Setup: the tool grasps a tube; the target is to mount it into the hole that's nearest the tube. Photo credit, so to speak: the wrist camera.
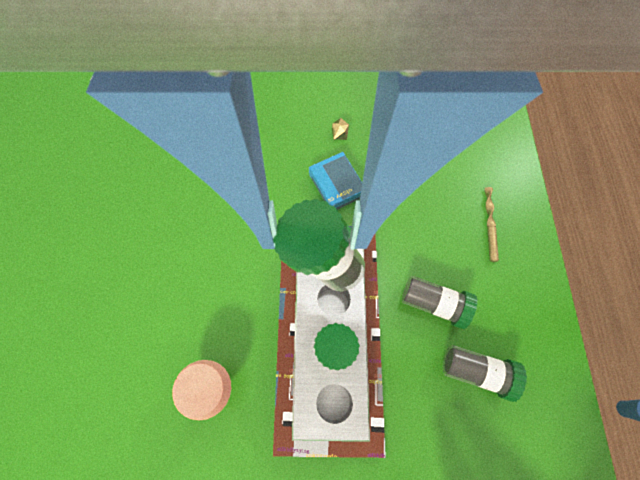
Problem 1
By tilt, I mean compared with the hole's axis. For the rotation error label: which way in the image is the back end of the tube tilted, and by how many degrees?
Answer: Left, 19.8°
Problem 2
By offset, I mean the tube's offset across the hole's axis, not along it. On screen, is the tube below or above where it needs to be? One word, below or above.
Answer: below
